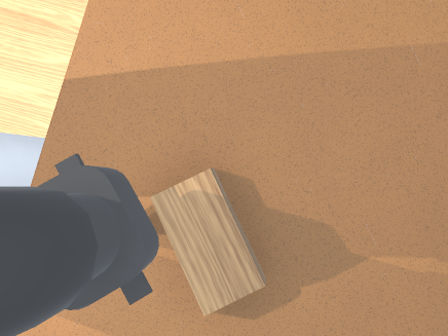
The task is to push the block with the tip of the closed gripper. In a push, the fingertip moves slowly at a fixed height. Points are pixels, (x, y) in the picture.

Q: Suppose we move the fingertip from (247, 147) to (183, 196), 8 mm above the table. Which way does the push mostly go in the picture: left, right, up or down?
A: left

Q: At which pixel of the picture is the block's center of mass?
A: (209, 238)

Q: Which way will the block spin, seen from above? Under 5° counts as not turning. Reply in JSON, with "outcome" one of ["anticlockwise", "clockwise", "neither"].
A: {"outcome": "anticlockwise"}
